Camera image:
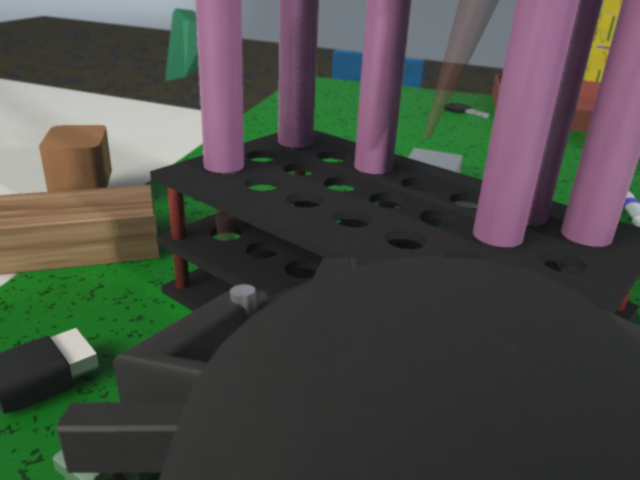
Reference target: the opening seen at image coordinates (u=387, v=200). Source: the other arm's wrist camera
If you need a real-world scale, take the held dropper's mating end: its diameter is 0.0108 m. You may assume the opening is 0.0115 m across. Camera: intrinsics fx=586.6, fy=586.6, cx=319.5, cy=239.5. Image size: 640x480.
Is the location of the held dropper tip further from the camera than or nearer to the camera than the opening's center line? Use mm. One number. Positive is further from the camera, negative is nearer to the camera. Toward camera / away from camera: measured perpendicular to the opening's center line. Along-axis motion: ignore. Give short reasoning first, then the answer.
Tip at (427, 137), opening at (387, 200)
Gap along the axis ≈ 18.9 mm
Pushed straight in, it lands at (419, 194)
Its miss has a component of 8.9 px further from the camera
Scale that way ≈ 1.26 px/mm
Offset = 8.9 / 1.26 = 7.1 mm
Final answer: 7.1
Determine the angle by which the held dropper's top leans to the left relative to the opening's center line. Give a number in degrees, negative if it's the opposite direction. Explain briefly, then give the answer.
Tip at (427, 137)
30 mm back along its center line: (464, 37)
If it were straight, that would be at (441, 32)
The difference has a component of 24.0 px to the right
At about 3.66 px/mm, that's 24.0 / 3.66 = 6.6 mm
Its top leans asin(6.6 / 30) = 13° that way, so its tip points to the left
Final answer: -13
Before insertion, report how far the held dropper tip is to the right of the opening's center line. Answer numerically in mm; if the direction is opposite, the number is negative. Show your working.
Tip at (427, 137), opening at (387, 200)
Gap along the axis ≈ 18.9 mm
Pushed straight in, it lands at (419, 194)
Its miss has a component of 30.8 px to the right
Scale that way ≈ 3.23 px/mm
Offset = 30.8 / 3.23 = 9.5 mm
Final answer: 9.5
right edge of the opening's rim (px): (406, 202)
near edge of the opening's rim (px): (386, 207)
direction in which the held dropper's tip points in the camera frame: [-0.26, 0.84, 0.48]
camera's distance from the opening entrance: 18.3 cm
